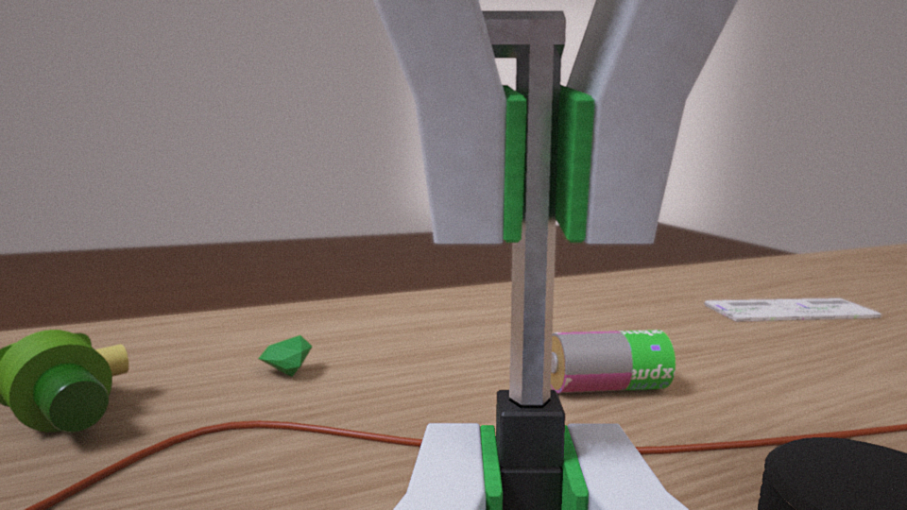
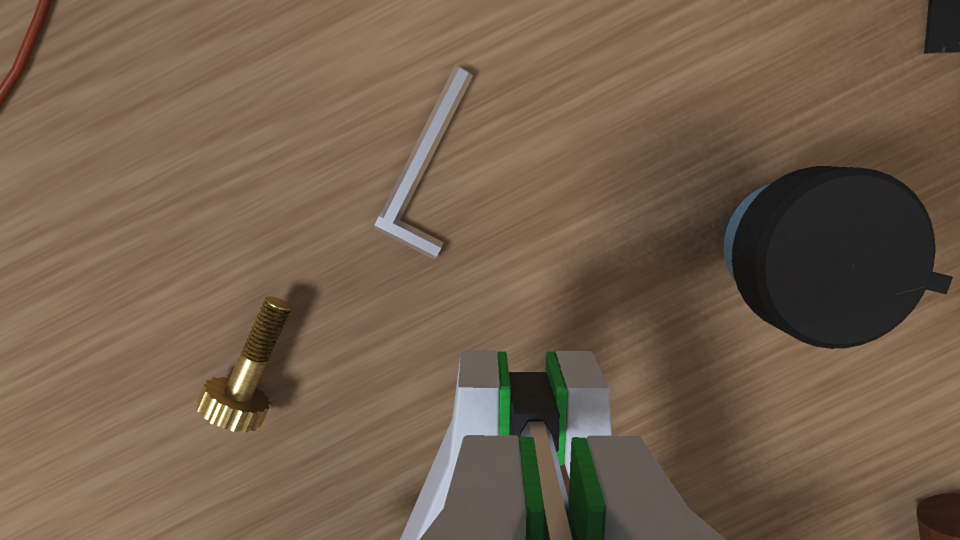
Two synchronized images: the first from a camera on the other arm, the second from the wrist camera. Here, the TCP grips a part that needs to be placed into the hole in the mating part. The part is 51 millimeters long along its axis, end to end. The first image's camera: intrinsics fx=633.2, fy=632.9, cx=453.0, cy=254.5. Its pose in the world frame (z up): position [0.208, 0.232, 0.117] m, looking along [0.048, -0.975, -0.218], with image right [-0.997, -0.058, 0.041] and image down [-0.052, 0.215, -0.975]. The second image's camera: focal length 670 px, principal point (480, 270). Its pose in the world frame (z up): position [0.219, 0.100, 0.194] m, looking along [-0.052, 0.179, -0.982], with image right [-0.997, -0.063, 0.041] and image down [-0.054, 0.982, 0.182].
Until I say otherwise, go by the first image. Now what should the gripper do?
It's lined up and straight, so push it straight in.
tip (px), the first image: (529, 399)
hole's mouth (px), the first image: (529, 400)
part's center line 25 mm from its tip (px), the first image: (534, 220)
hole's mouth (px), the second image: (535, 432)
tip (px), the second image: (535, 433)
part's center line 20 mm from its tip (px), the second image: (546, 486)
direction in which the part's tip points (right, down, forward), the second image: [0.00, -0.17, 0.99]
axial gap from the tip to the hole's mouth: 0.2 mm
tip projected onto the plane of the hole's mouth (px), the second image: (535, 432)
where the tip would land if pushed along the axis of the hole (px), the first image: (529, 400)

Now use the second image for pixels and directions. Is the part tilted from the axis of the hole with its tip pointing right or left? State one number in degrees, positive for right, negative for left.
0
